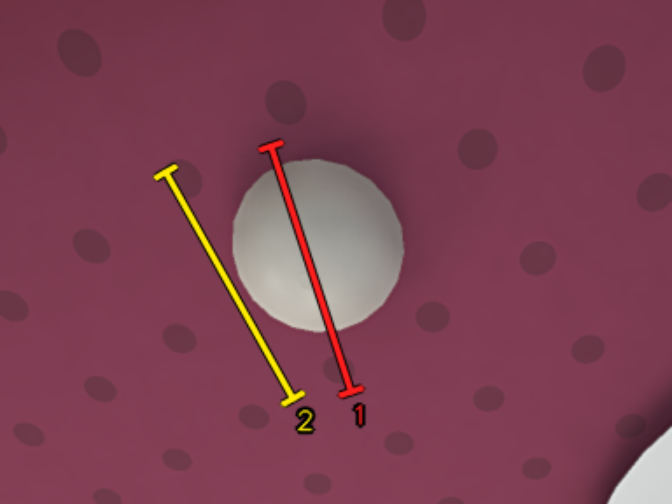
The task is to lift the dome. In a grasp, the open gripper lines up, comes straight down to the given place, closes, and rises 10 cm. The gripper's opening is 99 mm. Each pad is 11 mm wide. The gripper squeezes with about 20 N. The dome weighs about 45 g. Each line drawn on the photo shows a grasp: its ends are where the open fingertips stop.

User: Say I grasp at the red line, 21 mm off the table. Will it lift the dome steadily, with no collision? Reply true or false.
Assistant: false
